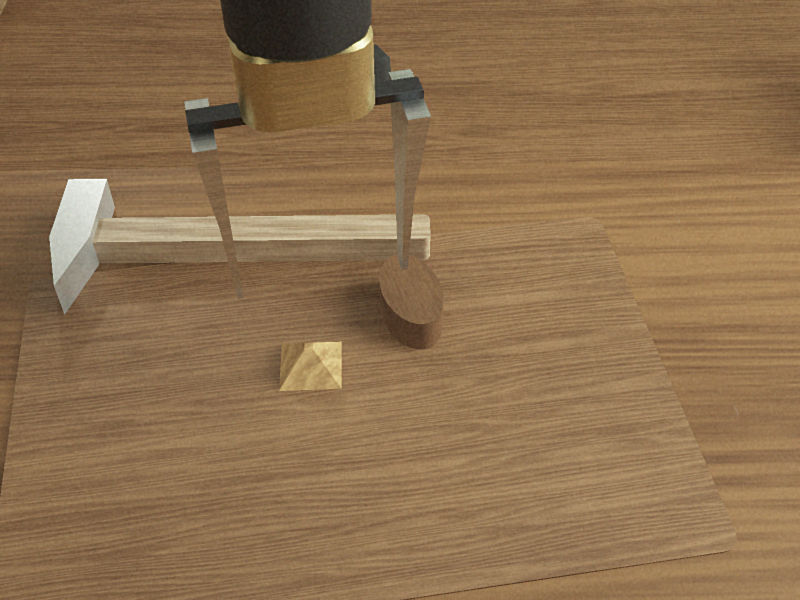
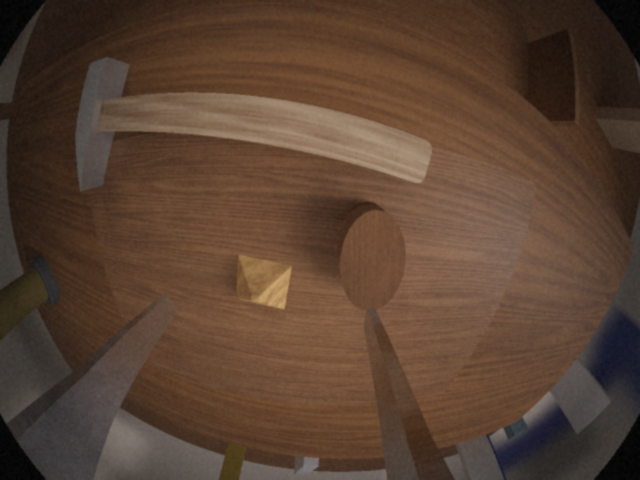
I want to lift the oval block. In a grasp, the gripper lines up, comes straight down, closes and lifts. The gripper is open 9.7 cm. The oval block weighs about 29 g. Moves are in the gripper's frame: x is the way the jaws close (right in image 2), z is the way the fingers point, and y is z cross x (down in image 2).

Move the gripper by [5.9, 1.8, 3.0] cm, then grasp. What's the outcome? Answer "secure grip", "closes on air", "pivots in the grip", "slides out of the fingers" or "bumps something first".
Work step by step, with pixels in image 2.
Open fingertips: [290, 307] and [439, 304]
Their height above the table: 2.8 cm
Way in: clear.
Between the pads: nothing. They close 0.3 cm short of it.
Answer: closes on air
